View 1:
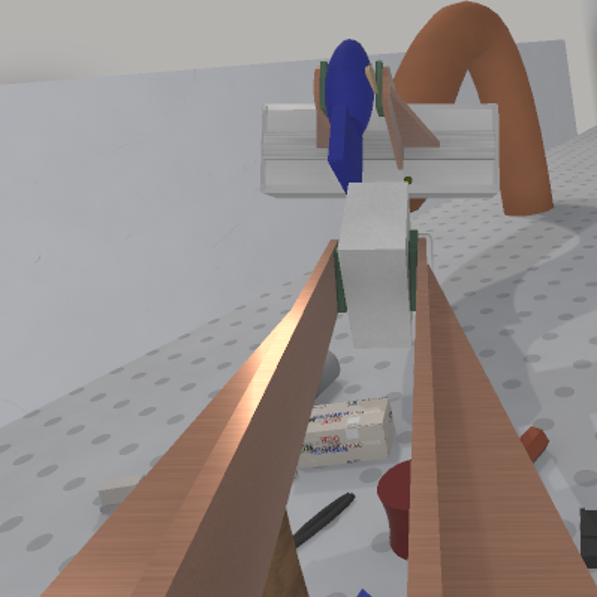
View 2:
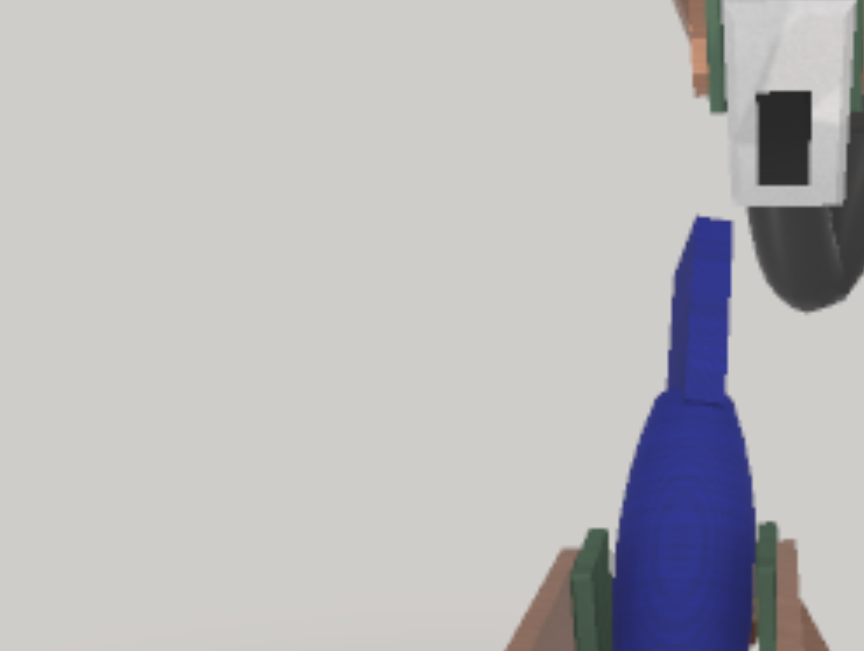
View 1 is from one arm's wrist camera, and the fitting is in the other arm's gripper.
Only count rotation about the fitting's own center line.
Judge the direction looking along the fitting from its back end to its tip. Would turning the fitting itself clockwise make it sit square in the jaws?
No
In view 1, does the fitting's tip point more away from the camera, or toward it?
Toward
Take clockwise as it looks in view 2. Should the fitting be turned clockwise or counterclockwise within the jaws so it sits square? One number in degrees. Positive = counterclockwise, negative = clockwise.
15
